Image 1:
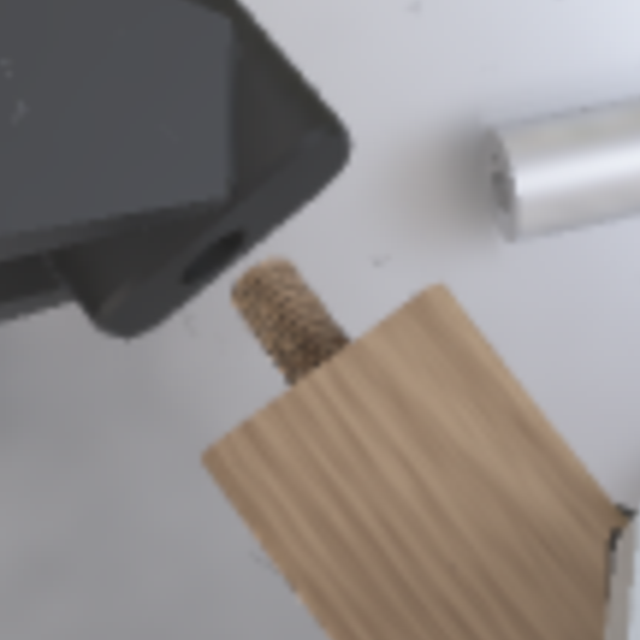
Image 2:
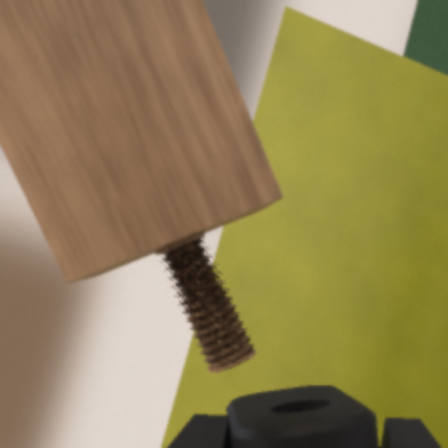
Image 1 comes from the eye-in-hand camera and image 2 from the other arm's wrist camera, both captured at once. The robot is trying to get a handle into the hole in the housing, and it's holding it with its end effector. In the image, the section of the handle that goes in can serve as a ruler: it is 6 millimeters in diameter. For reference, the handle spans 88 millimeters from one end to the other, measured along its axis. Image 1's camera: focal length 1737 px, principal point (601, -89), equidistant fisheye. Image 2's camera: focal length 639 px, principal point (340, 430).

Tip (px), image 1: (260, 281)
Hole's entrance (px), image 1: (214, 256)
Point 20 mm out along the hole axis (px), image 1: (368, 440)
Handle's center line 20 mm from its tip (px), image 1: (401, 473)
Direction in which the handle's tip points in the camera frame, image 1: [-0.60, -0.61, 0.52]
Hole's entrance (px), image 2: (300, 406)
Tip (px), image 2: (233, 362)
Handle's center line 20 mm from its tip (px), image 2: (154, 186)
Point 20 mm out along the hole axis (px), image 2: (277, 225)
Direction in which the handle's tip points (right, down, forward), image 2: [0.35, 0.88, 0.32]
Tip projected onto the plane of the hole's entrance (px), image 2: (240, 412)
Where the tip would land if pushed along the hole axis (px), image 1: (215, 226)
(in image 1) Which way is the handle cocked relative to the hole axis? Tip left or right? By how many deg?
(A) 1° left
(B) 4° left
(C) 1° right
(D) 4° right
D
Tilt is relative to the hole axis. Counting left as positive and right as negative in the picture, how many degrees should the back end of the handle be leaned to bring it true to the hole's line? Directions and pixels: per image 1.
-4°
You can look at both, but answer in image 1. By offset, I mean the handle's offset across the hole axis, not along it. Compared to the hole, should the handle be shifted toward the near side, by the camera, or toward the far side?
Toward the far side, 7 mm.
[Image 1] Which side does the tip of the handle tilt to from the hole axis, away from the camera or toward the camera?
Away
